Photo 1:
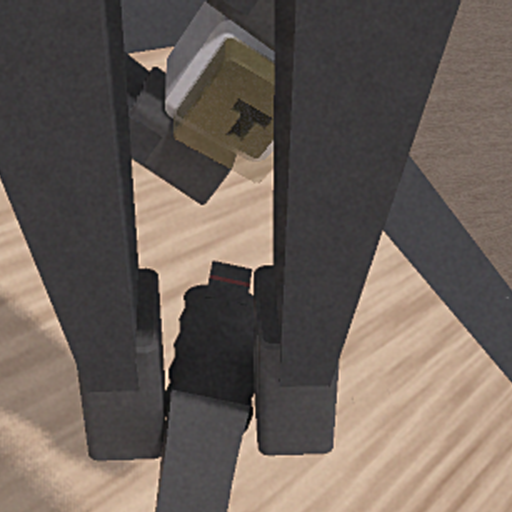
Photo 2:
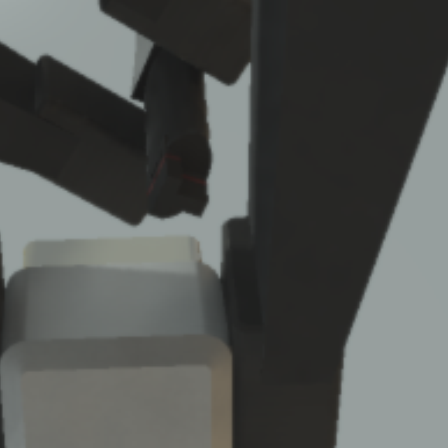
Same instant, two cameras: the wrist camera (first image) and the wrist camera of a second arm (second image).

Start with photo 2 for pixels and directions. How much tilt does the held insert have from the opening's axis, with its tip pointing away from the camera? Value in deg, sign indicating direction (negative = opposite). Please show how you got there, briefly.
Tip at (181, 203)
30 mm back along its center line: (172, 75)
If it were straight, that would be at (169, 102)
The difference has a component of 27.4 px towards the camera
At about 7.47 px/mm, that's 27.4 / 7.47 = 3.7 mm
Its tail end leans asin(3.7 / 30) = 7° that way, so its tip points away from the camera
Final answer: 7
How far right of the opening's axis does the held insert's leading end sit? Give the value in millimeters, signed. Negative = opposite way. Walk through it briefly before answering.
Tip at (181, 203), opening at (113, 313)
Gap along the axis ≈ 28.6 mm
Pushed straight in, it lands at (196, 327)
Its miss has a component of 80.8 px right
Scale that way ≈ 10.11 px/mm
Offset = 80.8 / 10.11 = 8.0 mm
Final answer: 8.0
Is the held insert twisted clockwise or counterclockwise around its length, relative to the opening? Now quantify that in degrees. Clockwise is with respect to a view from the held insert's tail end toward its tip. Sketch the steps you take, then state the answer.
Across its tip, its midline runs from (157, 195) to (205, 211)
Matched to the opening, that would run from (155, 203) to (207, 202)
So it's rolled about 23° counterclockwise
Final answer: 23 deg counterclockwise
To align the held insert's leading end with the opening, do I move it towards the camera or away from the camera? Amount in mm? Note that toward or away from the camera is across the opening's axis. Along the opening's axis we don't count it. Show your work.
Photo 2: tip at (181, 203), opening at (113, 313)
Photo 1: tip at (229, 279), opening at (244, 124)
Let g be the gap along the axis, d the offset away from photo 2's camera, and s the offset to the right in photo 2
s ≈ 8.0 mm
In photo 2 it looks 12.2 mm out along the axis: 0.48 g - 0.87 d + 0.04 s = 12.2
In photo 1 it looks 21.7 mm out along the axis: 0.53 g + 0.53 d + 0.66 s = 21.7
Solving: g = 28.8 mm, d = 2.2 mm
Final answer: 2.2 mm towards
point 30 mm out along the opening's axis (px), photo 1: (249, 242)
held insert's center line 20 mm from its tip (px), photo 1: (214, 368)
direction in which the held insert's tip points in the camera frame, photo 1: [0.08, -0.69, 0.72]
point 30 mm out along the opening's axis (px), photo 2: (109, 185)
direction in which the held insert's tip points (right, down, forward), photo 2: [0.02, 0.66, -0.75]
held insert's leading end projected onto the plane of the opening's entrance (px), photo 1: (226, 166)
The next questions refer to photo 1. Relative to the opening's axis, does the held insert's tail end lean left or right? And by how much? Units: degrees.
6 deg left
